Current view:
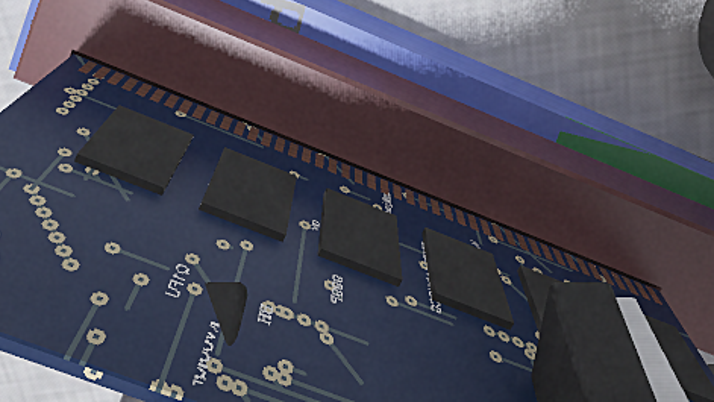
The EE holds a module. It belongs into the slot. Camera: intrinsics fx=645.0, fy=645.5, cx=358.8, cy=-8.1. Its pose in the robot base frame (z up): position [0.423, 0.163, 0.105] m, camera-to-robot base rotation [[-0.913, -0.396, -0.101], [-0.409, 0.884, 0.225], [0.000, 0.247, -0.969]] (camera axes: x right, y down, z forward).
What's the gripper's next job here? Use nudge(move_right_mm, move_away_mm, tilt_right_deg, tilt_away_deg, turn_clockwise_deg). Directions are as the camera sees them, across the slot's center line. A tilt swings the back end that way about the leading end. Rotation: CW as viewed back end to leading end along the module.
nudge(0.0, 0.1, 0, 0, 0)
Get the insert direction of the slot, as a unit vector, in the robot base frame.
[0.00, 0.00, -1.00]
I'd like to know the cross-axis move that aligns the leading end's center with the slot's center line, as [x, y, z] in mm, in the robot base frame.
[0.0, 0.1, 0.0]
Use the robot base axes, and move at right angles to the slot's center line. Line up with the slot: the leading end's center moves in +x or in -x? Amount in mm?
0.0 mm
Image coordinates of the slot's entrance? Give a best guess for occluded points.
(378, 181)
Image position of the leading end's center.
(378, 181)
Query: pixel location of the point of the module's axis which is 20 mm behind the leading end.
(383, 274)
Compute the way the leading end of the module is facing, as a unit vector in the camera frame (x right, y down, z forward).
[0.00, -0.25, 0.97]
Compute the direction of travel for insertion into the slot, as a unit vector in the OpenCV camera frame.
[0.00, -0.25, 0.97]
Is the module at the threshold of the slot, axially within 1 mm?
yes
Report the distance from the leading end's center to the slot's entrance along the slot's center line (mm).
0.2
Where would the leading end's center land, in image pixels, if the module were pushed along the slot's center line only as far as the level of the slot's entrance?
(378, 181)
